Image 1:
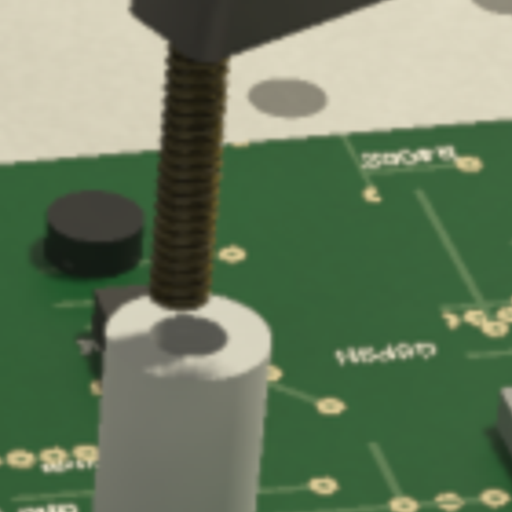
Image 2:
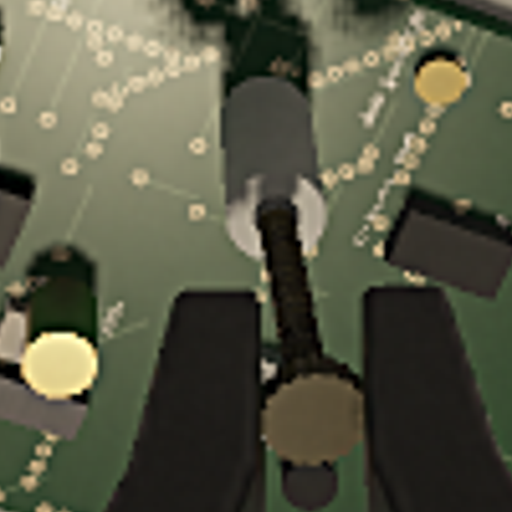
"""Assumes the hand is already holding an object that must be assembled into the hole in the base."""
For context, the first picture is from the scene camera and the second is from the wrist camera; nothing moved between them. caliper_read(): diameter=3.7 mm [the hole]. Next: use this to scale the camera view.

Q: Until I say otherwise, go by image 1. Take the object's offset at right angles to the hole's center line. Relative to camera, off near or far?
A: Near
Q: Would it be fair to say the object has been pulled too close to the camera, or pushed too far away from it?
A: pulled
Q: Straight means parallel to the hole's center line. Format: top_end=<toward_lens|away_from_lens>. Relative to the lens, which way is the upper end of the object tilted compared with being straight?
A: top_end=away_from_lens
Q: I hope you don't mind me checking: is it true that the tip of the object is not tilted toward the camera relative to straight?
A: No
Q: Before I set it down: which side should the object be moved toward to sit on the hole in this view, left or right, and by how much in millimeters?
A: Right, 0.6 millimeters
